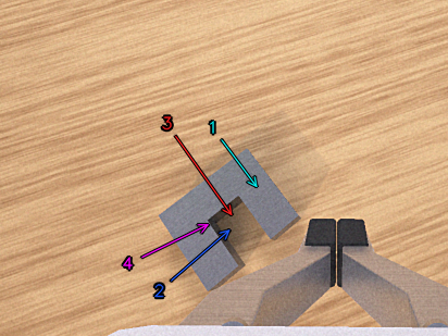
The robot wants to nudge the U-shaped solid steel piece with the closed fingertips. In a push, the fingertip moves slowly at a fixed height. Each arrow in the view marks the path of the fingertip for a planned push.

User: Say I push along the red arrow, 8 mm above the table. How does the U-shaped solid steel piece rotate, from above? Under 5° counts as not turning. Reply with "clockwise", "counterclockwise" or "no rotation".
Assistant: no rotation
